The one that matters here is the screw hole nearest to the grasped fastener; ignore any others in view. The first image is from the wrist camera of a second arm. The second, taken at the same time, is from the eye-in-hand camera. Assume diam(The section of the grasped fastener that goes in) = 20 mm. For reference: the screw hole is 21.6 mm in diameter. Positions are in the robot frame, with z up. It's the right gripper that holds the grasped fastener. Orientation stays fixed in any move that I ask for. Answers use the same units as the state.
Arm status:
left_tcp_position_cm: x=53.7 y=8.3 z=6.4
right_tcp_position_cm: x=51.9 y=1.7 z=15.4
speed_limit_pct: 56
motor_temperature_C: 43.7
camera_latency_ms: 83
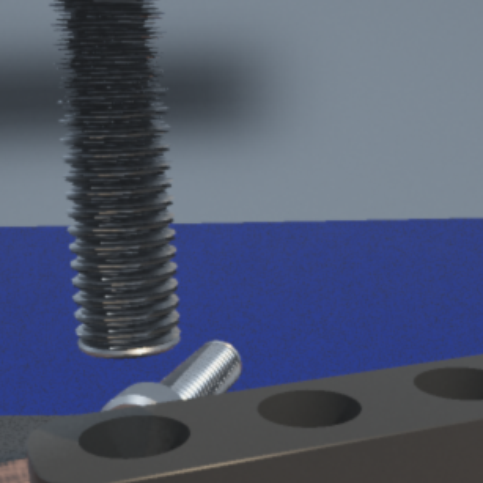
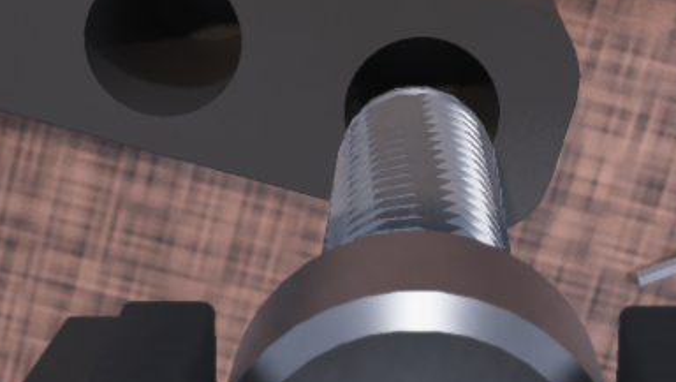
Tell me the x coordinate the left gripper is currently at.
53.7
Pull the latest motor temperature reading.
43.7 C
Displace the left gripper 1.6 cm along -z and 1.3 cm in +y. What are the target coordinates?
x=53.7 y=9.6 z=4.8
